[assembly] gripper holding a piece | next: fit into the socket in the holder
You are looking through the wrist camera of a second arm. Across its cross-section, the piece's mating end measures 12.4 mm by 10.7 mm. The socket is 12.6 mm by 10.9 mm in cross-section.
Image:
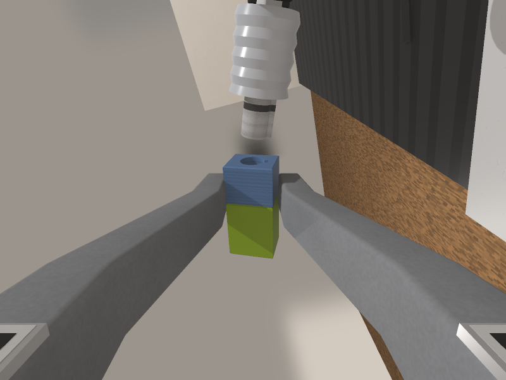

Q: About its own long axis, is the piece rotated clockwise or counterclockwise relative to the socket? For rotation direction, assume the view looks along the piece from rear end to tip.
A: Counterclockwise
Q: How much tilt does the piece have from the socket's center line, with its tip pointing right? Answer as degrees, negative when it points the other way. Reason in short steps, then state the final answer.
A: Tip at [253, 135]
30 mm back along its center line: [263, 55]
If it were straight, that would be at [251, 54]
The difference has a component of 12.0 px right
At about 2.75 px/mm, that's 12.0 / 2.75 = 4.4 mm
Its rear end leans asin(4.4 / 30) = 8° that way, so its tip points left
So: -8
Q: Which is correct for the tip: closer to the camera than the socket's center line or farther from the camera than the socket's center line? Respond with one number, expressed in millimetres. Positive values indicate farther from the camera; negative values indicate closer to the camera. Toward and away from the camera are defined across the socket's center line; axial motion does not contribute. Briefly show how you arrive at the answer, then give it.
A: Tip at [253, 135], socket at [252, 160]
Gap along the axis ≈ 12.7 mm
Pushed straight in, it lands at [254, 165]
Its miss has a component of 4.5 px closer to the camera
Scale that way ≈ 0.77 px/mm
Offset = 4.5 / 0.77 = 5.8 mm
So: -5.8
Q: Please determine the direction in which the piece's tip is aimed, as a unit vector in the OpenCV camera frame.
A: [-0.11, 0.89, 0.45]
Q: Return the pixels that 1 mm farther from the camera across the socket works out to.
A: 0.7
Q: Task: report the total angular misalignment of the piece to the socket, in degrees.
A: 9
